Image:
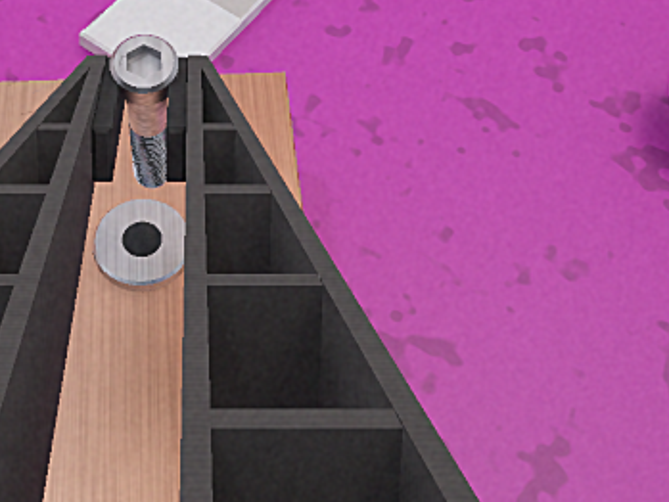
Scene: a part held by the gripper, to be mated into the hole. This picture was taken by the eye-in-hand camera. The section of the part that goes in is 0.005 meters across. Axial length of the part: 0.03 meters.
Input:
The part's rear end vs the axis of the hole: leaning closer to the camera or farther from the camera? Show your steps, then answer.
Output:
If it were straight, the part would be seen about 34° from end-on
It's seen about 24° from end-on
Its rear end leans 34 - 24 = 10° closer to the camera, so its tip points farther from the camera
=> Closer
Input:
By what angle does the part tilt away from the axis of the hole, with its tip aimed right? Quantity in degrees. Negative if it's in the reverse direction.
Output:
1
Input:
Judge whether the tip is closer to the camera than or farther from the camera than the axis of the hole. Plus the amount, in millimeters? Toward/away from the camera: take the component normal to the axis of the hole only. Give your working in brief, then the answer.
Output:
Tip at [152, 172], hole at [142, 239]
Gap along the axis ≈ 12.6 mm
Pushed straight in, it lands at [154, 221]
Its miss has a component of 16.4 px farther from the camera
Scale that way ≈ 6.09 px/mm
Offset = 16.4 / 6.09 = 2.7 mm
=> Farther, 2.7 mm
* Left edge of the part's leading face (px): [134, 173]
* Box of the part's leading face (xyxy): [134, 156, 169, 188]
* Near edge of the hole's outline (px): [142, 256]
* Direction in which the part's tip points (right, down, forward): [0.00, 0.54, 0.84]
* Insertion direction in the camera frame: [0.00, 0.68, 0.74]
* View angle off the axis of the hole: 31°
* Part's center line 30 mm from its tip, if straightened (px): [145, 26]
